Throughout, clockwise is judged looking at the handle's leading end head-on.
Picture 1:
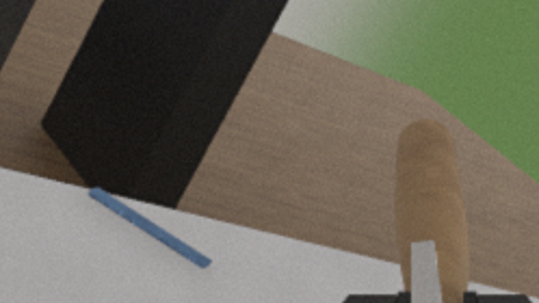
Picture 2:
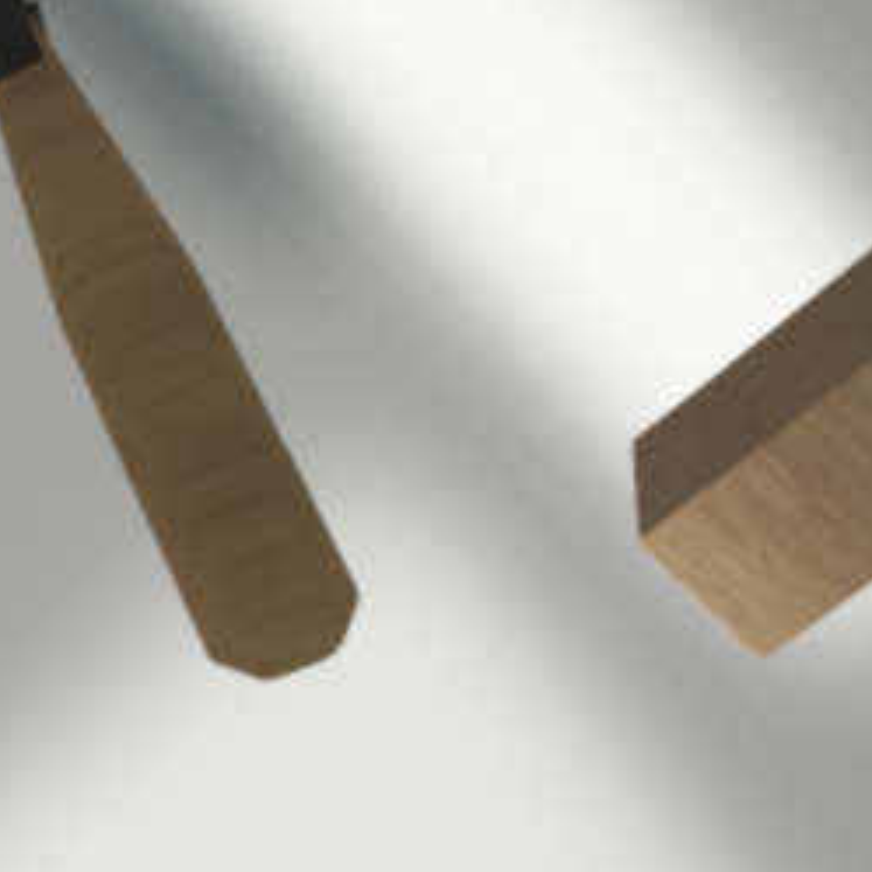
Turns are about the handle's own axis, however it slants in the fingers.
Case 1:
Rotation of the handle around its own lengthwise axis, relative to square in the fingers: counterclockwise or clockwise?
clockwise
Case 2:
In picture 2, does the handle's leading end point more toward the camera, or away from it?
toward
